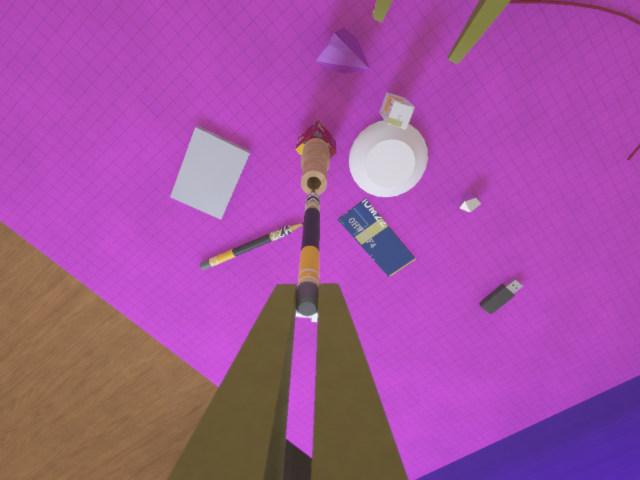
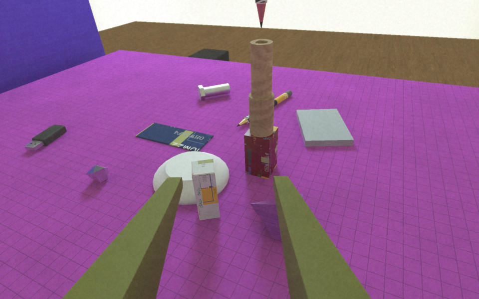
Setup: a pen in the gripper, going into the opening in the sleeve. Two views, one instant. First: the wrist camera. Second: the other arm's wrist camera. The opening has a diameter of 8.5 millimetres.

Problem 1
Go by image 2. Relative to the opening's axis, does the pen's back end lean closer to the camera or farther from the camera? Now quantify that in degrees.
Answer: 0°

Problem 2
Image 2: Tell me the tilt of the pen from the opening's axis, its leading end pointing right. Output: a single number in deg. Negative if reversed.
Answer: 0

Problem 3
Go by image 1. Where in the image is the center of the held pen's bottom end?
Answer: [313, 189]

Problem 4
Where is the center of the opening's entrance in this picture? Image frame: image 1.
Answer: [313, 183]

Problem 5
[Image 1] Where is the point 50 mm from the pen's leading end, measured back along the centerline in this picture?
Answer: [311, 226]

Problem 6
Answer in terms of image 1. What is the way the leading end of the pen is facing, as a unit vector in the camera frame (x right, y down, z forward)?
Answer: [0.00, -0.47, 0.88]

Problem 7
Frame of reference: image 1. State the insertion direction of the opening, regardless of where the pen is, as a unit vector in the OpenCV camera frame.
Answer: [0.00, -0.47, 0.88]

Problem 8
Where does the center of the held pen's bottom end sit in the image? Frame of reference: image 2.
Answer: [261, 27]

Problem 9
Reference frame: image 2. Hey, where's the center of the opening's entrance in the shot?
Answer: [261, 41]

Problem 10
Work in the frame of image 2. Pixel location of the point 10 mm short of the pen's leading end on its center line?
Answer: [261, 11]

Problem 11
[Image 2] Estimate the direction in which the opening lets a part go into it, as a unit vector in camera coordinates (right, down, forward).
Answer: [0.04, 0.82, 0.57]

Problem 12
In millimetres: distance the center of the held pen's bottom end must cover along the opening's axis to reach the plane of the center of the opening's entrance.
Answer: 9.4 mm

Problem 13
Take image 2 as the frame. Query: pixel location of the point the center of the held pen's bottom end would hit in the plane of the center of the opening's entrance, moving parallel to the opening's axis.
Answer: [261, 41]

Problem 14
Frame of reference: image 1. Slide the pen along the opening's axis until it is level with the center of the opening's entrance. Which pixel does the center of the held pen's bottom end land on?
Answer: [313, 183]

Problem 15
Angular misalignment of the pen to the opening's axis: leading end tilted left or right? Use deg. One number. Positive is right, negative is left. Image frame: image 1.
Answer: 0

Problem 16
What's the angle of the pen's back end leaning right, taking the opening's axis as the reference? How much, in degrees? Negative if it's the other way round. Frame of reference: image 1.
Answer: 0

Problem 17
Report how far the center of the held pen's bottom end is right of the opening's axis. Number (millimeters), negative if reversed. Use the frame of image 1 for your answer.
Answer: +0.1
